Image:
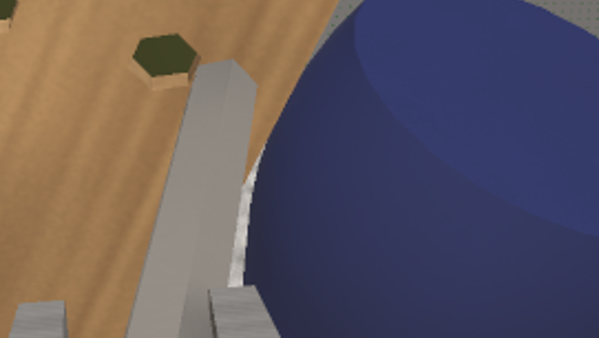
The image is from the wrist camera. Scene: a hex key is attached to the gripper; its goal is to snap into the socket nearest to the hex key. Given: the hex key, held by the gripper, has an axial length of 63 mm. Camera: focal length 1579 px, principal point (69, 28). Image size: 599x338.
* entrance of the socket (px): (164, 62)
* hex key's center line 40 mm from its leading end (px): (183, 276)
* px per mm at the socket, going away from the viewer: 8.4
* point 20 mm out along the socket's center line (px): (164, 196)
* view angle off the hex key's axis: 20°
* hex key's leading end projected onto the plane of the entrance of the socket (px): (221, 69)
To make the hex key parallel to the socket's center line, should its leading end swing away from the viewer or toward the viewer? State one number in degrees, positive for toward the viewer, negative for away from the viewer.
17
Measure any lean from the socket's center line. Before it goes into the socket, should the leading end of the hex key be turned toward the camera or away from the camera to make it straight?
toward
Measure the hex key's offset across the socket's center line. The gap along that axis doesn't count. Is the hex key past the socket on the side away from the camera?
Yes
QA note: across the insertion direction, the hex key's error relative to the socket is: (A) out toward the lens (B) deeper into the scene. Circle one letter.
B
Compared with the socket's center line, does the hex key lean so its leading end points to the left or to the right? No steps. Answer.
right
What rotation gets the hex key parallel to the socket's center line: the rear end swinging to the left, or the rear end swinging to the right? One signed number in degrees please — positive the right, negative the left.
5
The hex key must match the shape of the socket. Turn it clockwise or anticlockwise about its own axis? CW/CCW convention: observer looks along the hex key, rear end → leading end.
clockwise
